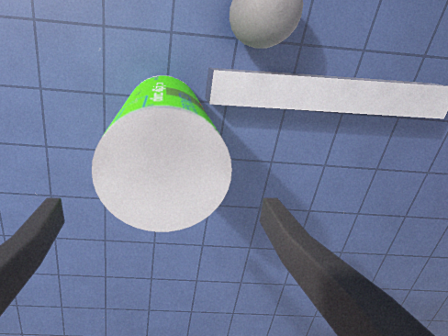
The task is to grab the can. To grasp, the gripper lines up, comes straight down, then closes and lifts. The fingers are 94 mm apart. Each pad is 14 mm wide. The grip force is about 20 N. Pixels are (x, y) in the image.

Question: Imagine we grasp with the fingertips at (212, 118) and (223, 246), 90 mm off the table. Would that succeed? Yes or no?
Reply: No
